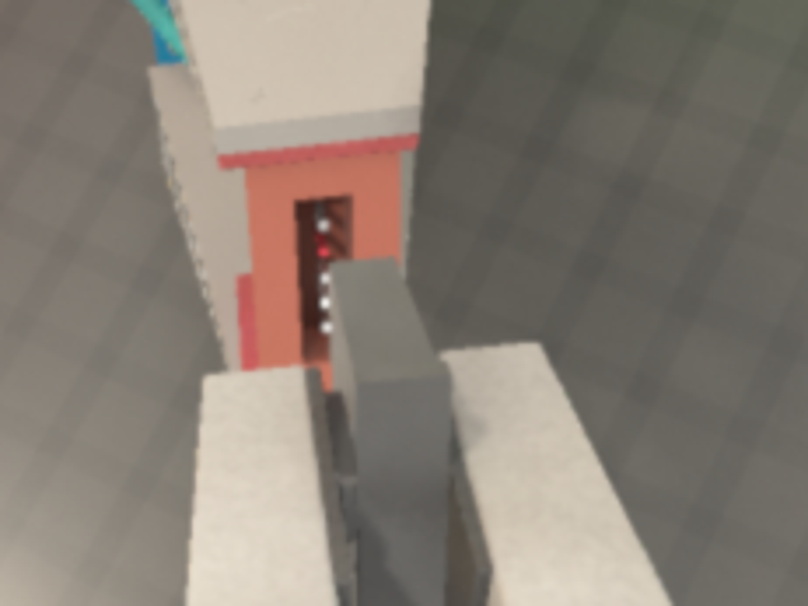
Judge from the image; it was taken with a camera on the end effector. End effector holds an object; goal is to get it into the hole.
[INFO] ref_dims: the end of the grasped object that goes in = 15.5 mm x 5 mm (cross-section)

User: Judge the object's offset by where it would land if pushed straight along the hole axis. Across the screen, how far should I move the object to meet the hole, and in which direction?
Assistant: 1.6 mm to the left
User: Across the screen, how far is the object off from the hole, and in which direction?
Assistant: 1.6 mm to the right
